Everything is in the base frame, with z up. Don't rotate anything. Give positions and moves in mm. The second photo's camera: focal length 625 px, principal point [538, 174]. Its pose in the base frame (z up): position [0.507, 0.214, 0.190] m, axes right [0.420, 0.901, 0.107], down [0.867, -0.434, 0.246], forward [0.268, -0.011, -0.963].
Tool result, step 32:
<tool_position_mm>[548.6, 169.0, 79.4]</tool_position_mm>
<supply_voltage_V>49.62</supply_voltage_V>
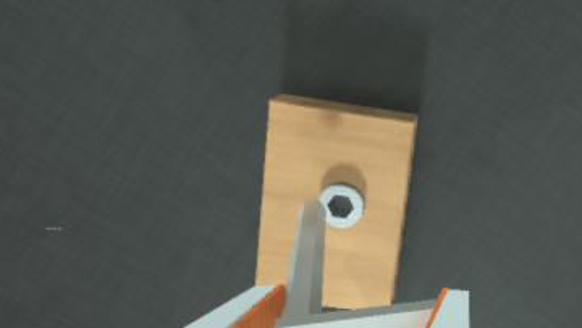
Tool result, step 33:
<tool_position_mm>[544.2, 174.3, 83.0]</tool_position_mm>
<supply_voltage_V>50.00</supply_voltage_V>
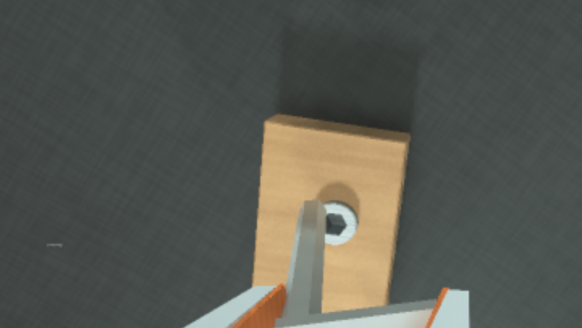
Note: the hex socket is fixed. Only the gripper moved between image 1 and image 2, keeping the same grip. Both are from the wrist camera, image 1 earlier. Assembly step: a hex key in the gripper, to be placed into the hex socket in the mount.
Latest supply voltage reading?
50.00 V
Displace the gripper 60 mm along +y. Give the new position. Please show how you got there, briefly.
Now at [544.2, 174.3, 83.0]
Move by [0.0, 60.0, 0.0]
x: 544.2 + 0.0 = 544.2
y: 174.3 + 60.0 = 234.3
z: 83.0 + 0.0 = 83.0
So: [544.2, 234.3, 83.0]
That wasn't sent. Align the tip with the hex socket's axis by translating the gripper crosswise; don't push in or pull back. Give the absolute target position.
[552.6, 172.9, 83.0]
